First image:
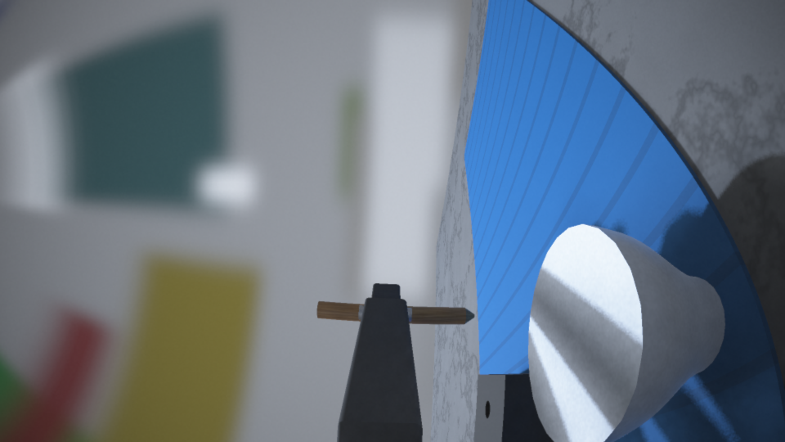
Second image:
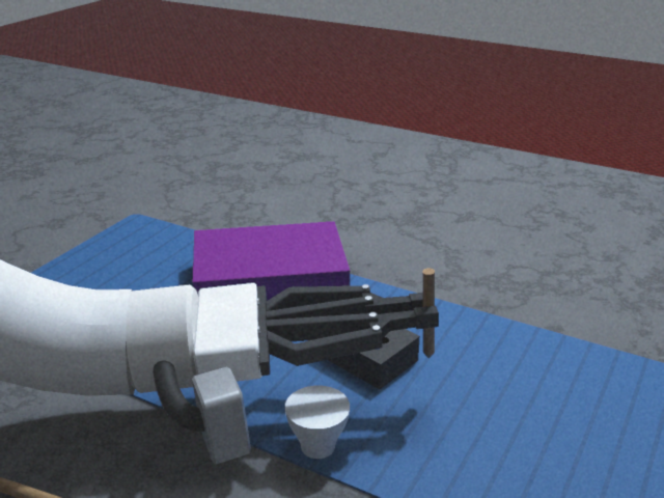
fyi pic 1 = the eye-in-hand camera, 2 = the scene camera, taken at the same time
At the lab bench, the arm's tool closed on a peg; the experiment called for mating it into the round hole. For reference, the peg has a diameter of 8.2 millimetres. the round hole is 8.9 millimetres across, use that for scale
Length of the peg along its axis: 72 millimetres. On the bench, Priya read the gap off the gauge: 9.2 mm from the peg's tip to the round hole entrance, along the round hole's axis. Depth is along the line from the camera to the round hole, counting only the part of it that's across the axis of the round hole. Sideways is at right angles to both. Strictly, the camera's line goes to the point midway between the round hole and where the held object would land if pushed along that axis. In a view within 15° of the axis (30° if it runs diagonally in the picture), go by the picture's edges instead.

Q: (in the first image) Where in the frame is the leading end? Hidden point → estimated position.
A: (474, 315)

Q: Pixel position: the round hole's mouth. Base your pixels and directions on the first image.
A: (487, 409)

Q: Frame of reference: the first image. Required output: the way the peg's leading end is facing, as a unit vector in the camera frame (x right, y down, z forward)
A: [1.00, 0.05, 0.01]

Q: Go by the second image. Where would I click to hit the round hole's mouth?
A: (383, 340)

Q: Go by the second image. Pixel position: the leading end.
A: (428, 357)

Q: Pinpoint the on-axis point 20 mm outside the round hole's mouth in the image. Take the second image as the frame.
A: (384, 318)

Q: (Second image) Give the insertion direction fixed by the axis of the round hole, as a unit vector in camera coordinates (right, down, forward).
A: [0.00, 0.87, 0.49]

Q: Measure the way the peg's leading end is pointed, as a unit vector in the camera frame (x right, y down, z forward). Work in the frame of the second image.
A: [0.06, 0.87, 0.50]

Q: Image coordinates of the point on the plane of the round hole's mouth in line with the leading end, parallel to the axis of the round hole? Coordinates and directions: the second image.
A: (428, 367)

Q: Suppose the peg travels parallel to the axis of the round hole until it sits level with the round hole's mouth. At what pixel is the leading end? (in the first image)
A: (492, 316)

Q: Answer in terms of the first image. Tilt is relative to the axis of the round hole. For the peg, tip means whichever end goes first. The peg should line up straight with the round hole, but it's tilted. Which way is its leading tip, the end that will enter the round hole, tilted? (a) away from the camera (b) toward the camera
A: a

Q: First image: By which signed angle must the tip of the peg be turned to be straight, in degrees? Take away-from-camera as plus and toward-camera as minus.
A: -3°

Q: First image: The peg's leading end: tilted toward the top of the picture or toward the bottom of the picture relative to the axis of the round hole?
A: up

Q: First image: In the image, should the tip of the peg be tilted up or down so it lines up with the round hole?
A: down
